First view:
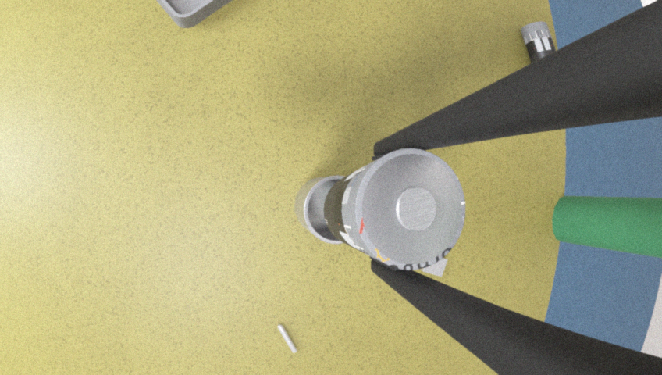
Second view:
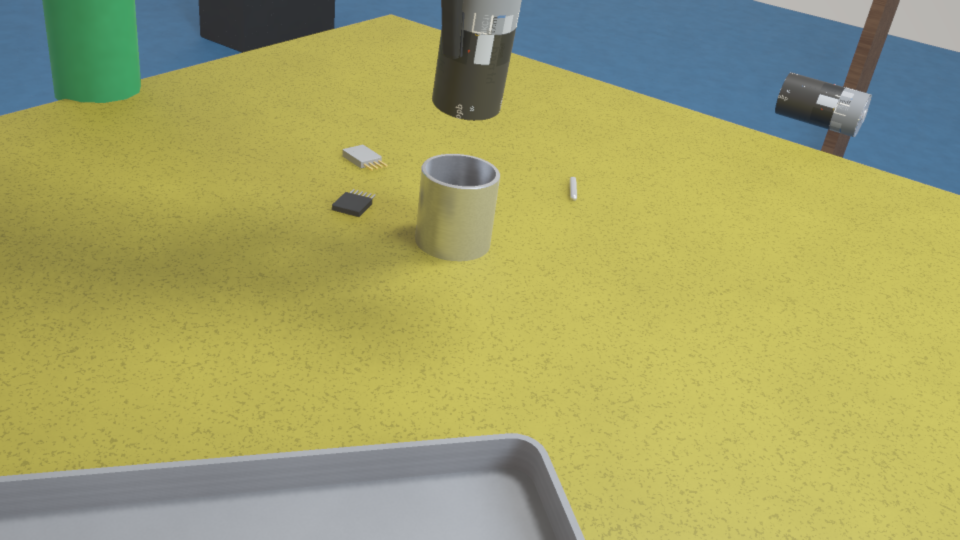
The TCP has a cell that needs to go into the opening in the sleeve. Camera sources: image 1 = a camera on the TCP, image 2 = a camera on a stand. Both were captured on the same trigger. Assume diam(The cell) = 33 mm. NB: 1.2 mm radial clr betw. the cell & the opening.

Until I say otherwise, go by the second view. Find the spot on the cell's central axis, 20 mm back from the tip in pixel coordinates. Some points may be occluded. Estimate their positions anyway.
x=472, y=65
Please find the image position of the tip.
x=466, y=103
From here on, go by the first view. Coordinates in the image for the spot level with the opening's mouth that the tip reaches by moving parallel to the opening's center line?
x=338, y=205
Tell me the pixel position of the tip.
x=359, y=210
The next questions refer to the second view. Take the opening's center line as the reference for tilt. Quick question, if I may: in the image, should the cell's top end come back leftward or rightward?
It should come back 3° leftward.
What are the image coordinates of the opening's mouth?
x=460, y=170
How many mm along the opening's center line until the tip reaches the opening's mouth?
36 mm
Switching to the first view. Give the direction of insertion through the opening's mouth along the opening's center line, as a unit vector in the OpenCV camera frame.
[-0.24, 0.01, 0.97]
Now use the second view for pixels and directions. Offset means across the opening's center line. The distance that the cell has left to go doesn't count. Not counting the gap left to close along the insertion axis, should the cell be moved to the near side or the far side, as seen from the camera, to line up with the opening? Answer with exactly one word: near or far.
far
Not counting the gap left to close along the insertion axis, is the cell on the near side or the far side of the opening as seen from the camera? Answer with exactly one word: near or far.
near
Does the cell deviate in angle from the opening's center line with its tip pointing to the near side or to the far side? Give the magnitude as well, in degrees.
7° to the far side
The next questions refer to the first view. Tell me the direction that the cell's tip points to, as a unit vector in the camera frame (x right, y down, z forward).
[-0.15, 0.09, 0.98]
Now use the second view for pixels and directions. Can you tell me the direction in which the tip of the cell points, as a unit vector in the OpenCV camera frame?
[-0.15, 0.78, 0.61]
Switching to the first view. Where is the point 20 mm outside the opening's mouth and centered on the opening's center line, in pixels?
x=348, y=213
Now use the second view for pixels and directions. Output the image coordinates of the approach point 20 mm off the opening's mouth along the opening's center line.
x=465, y=133
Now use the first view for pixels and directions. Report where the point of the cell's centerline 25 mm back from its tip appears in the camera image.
x=375, y=209
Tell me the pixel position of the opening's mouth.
x=338, y=210
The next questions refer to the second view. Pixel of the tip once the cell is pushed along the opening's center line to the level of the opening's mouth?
x=458, y=172
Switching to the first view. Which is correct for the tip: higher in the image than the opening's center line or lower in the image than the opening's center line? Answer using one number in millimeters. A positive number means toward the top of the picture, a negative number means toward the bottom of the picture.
3
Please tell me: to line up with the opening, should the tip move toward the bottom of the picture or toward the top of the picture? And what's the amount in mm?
3 mm down
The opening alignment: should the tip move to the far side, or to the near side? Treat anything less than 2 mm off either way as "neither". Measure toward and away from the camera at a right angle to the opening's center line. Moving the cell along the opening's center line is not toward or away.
neither
